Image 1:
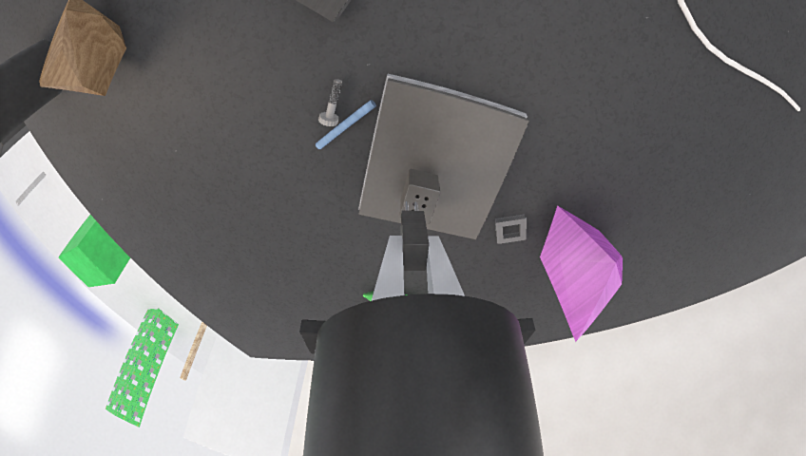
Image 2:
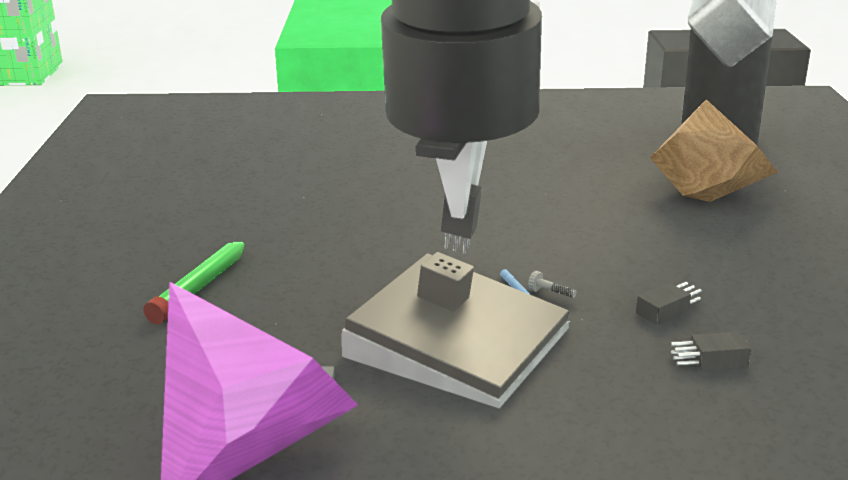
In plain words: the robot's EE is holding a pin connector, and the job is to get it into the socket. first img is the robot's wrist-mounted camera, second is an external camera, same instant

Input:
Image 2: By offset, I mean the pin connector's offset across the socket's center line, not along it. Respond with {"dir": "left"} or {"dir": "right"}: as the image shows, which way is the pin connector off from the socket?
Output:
{"dir": "right"}

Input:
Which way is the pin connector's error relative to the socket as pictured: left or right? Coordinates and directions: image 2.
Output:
Right

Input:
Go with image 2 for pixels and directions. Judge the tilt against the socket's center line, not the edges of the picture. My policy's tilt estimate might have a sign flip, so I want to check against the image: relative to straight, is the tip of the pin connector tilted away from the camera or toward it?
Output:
The tip is tilted away from the camera.

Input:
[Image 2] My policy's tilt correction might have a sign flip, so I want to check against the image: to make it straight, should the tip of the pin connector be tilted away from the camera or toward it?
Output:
The tip should be tilted toward the camera.

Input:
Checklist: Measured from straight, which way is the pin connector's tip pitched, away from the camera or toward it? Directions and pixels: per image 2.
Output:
The tip is pitched 4° away from the camera.

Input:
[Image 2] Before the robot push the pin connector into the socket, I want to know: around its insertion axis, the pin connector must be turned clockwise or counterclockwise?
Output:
Clockwise

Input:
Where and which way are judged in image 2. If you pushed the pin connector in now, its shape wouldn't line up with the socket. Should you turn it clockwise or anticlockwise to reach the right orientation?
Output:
Turn it clockwise.

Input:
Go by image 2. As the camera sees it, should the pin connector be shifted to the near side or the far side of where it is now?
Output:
the near side
